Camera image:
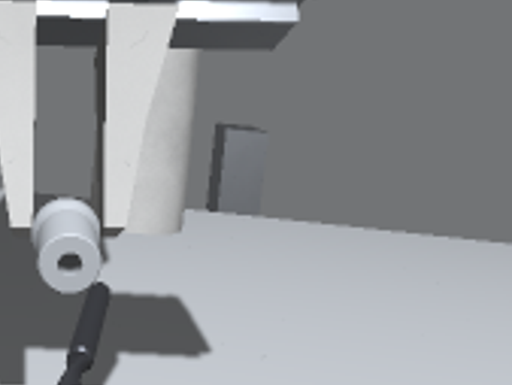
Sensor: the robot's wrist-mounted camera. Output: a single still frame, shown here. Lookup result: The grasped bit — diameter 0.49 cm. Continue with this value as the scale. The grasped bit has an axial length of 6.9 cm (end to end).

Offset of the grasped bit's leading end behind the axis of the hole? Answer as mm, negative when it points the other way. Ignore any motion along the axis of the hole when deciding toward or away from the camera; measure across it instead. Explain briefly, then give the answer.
Leading end at x=100, y=291, hole at x=70, y=264
Gap along the axis ≈ 1.9 mm
Pushed straight in, it lands at x=99, y=288
Its miss has a component of 28.3 px away from the viewer
Scale that way ≈ 4.38 px/mm
Offset = 28.3 / 4.38 = 6.5 mm
=> 6.5

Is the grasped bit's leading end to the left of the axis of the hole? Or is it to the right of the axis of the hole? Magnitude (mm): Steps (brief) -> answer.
Leading end at x=100, y=291, hole at x=70, y=264
Gap along the axis ≈ 1.9 mm
Pushed straight in, it lands at x=99, y=288
Its miss has a component of 24.9 px to the right
Scale that way ≈ 4.64 px/mm
Offset = 24.9 / 4.64 = 5.4 mm
=> right, 5.4 mm

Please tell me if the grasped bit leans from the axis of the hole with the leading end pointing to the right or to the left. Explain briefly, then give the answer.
Leading end at x=100, y=291
30 mm back along its center line: x=80, y=358
If it were straight, that would be at x=114, y=360
The difference has a component of 33.3 px to the left
At about 5.71 px/mm, that's 33.3 / 5.71 = 5.8 mm
Its tail end leans asin(5.8 / 30) = 11° that way, so its leading end points to the right
=> right

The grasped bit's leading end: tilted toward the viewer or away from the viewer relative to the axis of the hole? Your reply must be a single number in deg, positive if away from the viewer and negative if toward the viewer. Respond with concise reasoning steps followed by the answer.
Leading end at x=100, y=291
30 mm back along its center line: x=80, y=358
If it were straight, that would be at x=114, y=360
The difference has a component of 6.4 px toward the viewer
At about 5.26 px/mm, that's 6.4 / 5.26 = 1.2 mm
Its tail end leans asin(1.2 / 30) = 2° that way, so its leading end points away from the viewer
=> 2
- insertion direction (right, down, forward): [-0.05, -0.19, 0.98]
